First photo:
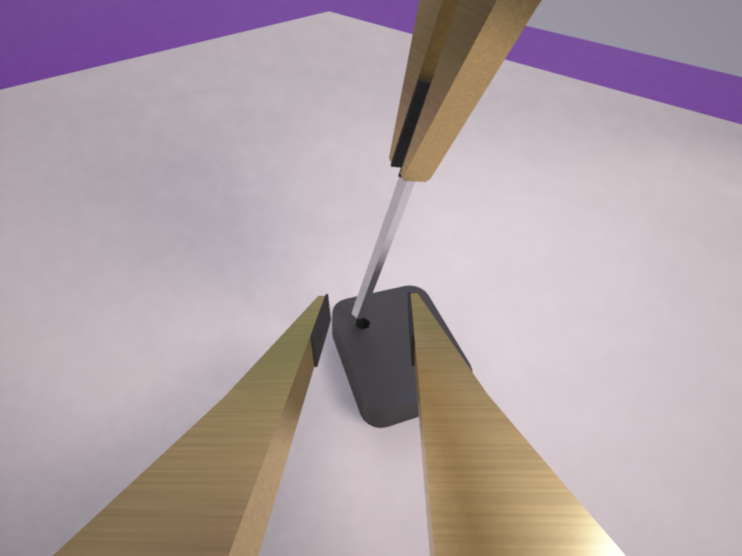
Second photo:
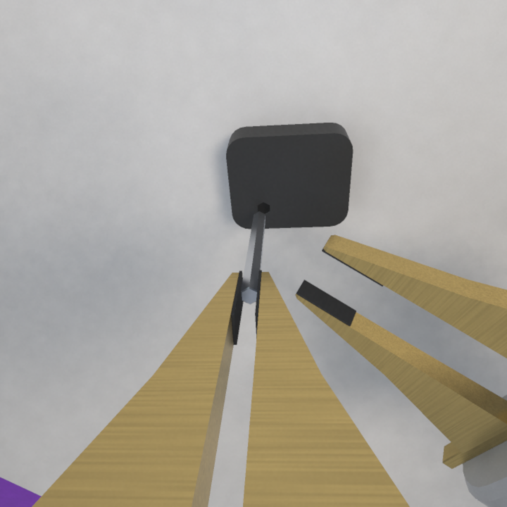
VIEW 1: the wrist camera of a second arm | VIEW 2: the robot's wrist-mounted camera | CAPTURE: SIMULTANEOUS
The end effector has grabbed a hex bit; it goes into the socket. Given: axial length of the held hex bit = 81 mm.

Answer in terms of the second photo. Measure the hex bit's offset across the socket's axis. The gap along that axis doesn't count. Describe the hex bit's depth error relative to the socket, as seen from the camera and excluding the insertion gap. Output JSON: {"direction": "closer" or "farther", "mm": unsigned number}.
{"direction": "farther", "mm": 2}
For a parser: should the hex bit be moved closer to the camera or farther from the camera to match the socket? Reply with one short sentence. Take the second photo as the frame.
It should be moved closer to the camera.
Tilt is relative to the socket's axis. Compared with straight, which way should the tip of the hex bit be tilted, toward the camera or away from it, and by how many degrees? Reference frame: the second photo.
Toward the camera, 11.5°
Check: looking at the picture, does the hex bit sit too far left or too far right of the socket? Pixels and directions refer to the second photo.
Too far left
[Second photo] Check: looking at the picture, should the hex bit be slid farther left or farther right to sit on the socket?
Farther right
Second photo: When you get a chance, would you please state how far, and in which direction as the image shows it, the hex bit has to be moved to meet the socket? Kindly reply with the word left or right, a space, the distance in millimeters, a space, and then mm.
right 2 mm
